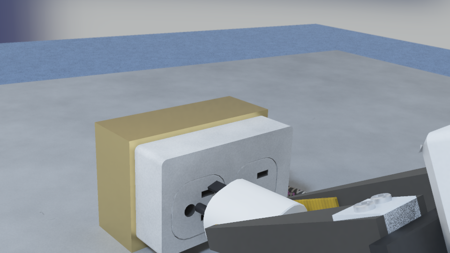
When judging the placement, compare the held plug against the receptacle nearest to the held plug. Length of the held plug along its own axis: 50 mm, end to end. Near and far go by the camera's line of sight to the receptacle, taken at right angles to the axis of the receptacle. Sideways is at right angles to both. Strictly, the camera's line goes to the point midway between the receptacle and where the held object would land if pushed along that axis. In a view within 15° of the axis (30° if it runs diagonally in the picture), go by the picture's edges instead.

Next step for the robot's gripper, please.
Tilt the held plug's tail end 3 degrees down in the image and 2 degrees closer to the camera, pivoting on its tip. Roll it 15 degrees clockwise, as seen from its tail end. Move the held plug 5 mm down in the image. Then guide it straight in.
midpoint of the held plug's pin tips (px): [206, 200]
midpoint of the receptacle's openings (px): [199, 207]
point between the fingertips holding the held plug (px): [246, 222]
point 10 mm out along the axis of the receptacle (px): [212, 215]
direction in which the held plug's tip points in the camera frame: [-0.70, -0.24, 0.68]
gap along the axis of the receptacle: 1 mm
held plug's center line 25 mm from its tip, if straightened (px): [241, 220]
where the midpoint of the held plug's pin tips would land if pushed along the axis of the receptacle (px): [204, 199]
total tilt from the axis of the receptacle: 4 degrees
